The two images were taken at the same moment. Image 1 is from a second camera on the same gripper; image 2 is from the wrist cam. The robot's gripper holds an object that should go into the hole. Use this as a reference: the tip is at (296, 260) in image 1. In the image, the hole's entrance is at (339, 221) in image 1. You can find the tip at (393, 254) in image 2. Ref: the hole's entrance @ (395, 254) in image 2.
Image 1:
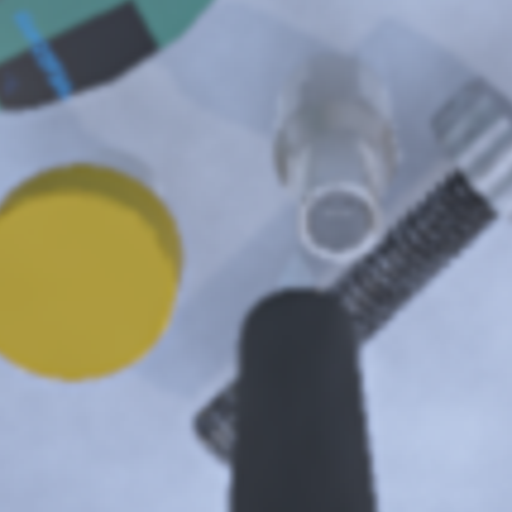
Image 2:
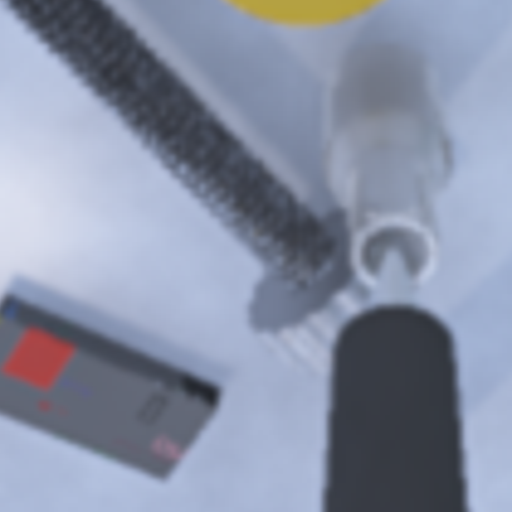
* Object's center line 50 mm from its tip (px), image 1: (301, 441)
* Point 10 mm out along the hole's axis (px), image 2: (397, 287)
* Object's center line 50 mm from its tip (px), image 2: (395, 478)
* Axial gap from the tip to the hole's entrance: 12 mm
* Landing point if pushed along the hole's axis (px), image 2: (390, 217)
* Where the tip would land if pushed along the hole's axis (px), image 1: (297, 232)

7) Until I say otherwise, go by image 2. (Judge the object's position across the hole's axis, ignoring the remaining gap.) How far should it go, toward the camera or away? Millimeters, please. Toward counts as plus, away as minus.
-8 mm
